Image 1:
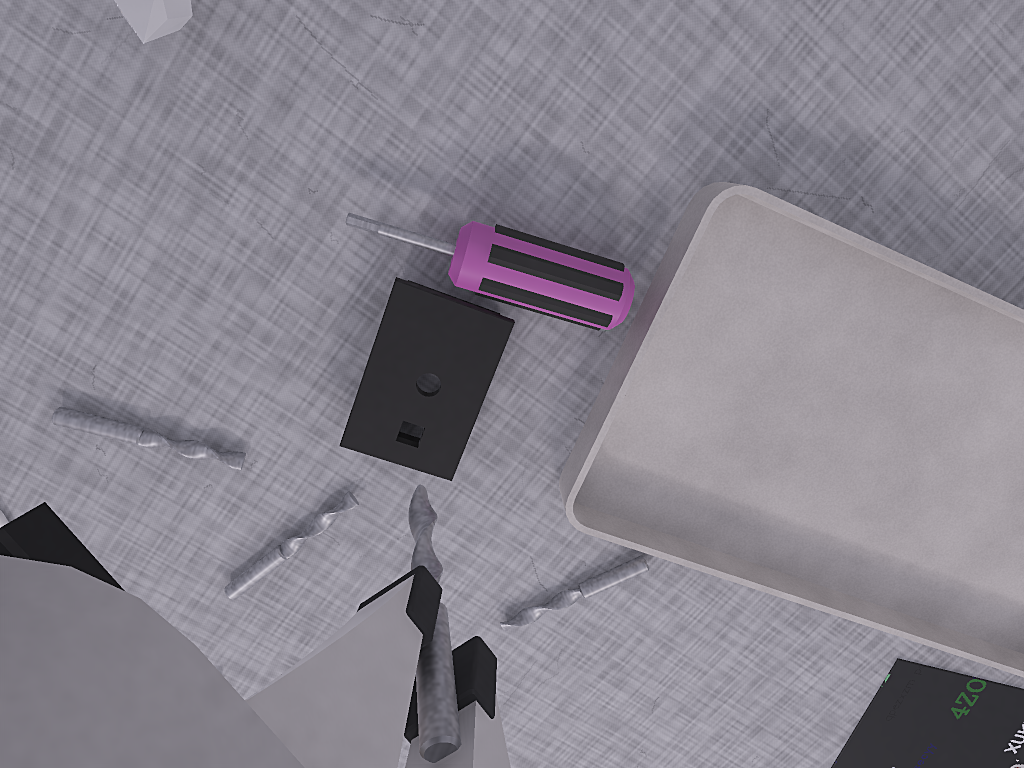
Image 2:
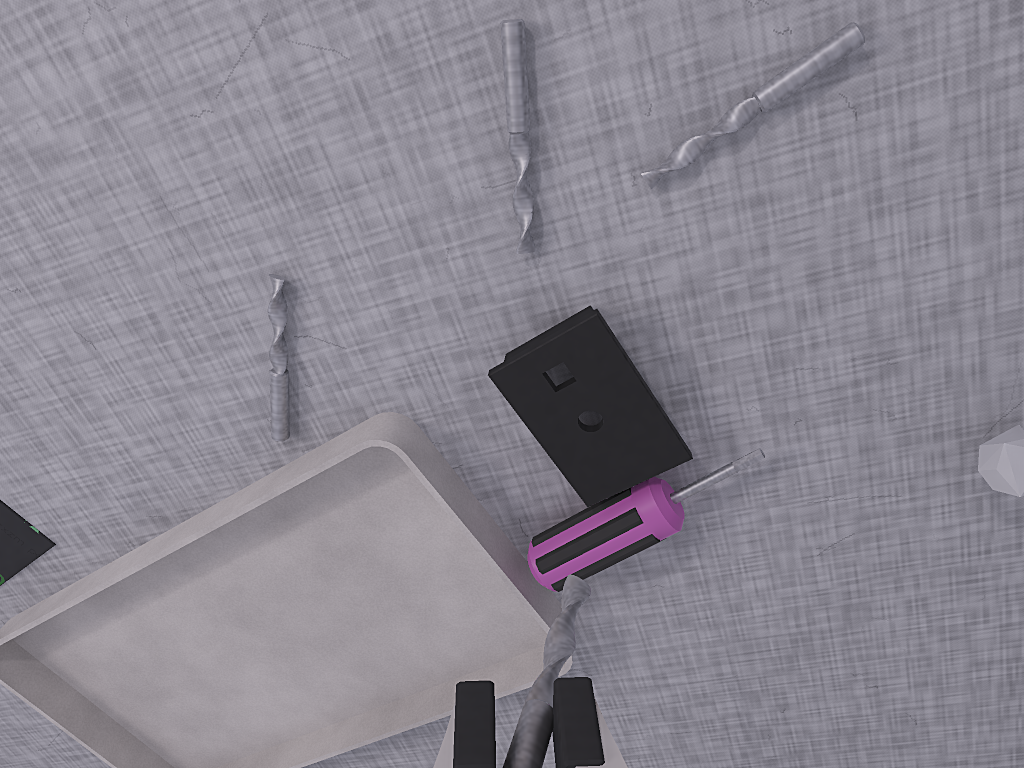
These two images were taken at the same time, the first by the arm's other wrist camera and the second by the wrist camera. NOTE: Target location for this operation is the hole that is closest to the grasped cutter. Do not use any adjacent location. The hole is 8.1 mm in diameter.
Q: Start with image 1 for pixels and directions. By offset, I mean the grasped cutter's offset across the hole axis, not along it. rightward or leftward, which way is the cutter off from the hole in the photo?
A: rightward

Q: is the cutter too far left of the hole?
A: no

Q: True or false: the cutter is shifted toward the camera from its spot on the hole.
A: False

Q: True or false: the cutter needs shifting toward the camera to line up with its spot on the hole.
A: True

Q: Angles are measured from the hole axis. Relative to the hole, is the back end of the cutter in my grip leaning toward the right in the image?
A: Yes

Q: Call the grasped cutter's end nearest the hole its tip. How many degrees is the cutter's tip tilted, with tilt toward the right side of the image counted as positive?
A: -7.1°

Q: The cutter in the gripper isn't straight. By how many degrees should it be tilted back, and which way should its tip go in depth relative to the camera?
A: 9.0°, tip away from the camera
